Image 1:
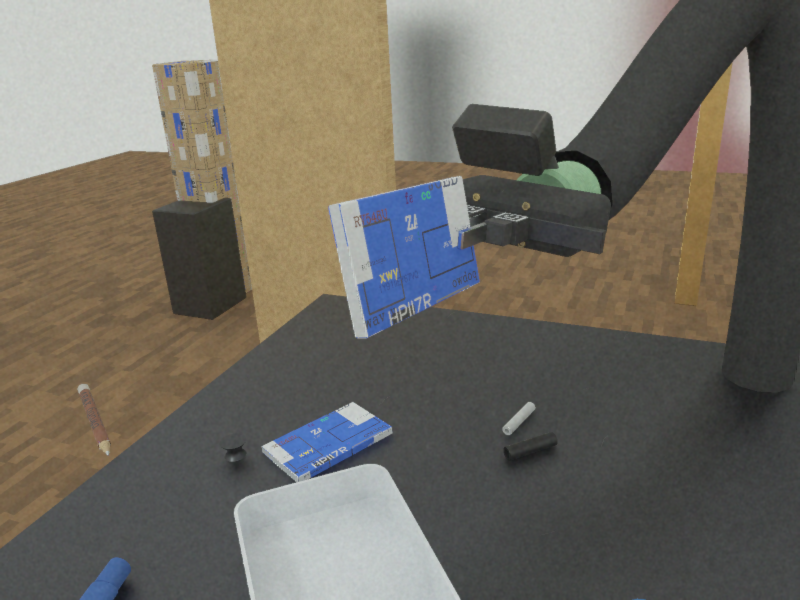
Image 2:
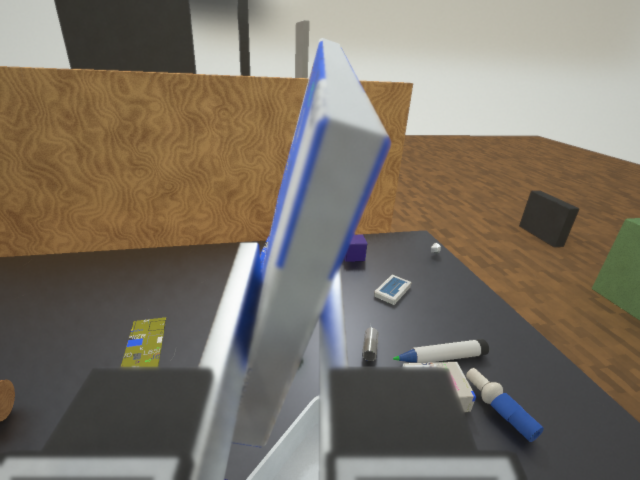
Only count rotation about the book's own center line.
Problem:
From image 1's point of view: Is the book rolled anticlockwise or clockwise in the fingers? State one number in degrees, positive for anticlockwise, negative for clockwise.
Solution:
17
